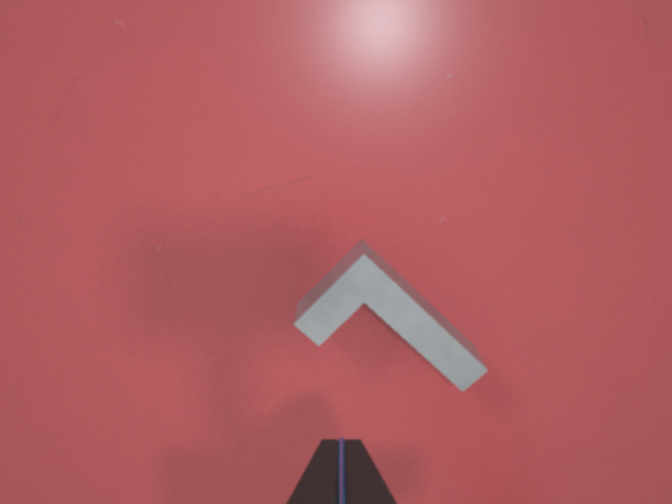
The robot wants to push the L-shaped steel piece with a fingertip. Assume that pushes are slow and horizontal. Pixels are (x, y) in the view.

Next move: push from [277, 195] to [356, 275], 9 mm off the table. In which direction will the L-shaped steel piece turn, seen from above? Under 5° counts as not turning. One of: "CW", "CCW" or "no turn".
no turn
